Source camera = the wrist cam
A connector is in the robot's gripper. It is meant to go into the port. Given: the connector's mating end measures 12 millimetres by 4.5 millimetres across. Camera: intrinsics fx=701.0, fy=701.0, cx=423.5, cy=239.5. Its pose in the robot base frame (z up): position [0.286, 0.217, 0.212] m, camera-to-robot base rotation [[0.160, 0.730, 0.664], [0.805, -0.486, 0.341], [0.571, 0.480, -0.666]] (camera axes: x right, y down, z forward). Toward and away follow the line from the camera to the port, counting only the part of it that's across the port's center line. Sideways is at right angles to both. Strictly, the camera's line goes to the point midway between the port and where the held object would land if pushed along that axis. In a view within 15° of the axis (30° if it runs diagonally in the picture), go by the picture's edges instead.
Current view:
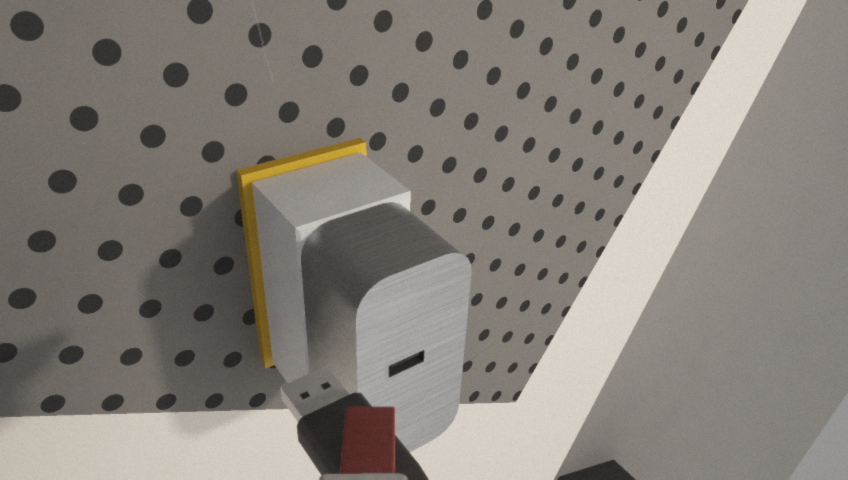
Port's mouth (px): (406, 363)
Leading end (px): (304, 382)
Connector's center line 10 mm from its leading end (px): (325, 409)
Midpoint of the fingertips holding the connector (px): (371, 444)
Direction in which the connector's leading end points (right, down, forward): [-0.57, -0.48, 0.67]
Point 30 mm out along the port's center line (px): (471, 433)
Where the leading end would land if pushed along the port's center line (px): (284, 354)

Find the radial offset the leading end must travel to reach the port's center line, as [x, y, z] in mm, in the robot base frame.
[30.0, 29.9, 0.0]

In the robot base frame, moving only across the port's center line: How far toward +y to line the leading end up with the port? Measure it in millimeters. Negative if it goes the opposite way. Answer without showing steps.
29.9

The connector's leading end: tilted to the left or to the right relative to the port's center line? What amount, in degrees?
0°

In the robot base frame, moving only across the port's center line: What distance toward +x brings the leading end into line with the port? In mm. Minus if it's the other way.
30.0

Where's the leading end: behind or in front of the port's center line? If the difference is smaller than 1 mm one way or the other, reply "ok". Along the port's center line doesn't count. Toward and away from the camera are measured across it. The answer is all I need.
In front

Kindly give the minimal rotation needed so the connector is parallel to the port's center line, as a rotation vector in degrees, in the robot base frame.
[0, 0, 0]
